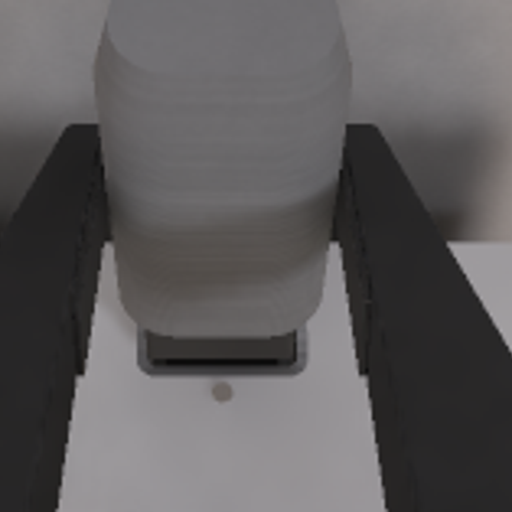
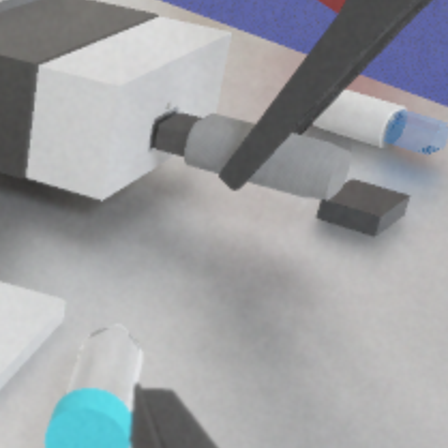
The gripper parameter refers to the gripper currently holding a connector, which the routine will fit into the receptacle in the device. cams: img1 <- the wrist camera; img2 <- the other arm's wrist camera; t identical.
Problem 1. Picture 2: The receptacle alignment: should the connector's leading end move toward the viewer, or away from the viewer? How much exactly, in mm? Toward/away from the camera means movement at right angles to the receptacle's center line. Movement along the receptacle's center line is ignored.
0.2 mm toward
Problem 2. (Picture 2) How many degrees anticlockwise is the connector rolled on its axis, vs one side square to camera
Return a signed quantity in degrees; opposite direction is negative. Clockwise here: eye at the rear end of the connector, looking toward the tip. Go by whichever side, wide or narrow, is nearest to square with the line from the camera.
19
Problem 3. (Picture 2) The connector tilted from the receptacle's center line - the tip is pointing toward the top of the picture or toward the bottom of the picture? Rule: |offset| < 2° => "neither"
neither
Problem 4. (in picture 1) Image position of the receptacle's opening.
(222, 332)
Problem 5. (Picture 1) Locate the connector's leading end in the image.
(220, 327)
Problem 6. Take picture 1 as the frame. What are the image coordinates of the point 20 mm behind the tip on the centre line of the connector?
(221, 221)
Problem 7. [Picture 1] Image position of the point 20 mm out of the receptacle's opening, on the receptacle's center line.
(222, 228)
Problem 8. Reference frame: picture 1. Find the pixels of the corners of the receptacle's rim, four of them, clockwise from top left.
(149, 298), (295, 298), (297, 367), (147, 367)
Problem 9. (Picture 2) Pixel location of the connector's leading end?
(167, 130)
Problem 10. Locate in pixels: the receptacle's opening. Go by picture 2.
(163, 129)
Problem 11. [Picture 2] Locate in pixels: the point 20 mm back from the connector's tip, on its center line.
(237, 148)
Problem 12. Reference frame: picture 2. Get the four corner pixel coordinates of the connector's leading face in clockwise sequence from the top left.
(158, 123), (181, 111), (176, 136), (153, 149)
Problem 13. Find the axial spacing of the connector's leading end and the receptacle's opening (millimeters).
1.1
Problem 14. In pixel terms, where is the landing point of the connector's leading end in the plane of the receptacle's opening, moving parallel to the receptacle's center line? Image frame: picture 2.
(163, 129)
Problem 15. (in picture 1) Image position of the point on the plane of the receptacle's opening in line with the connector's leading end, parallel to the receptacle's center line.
(220, 332)
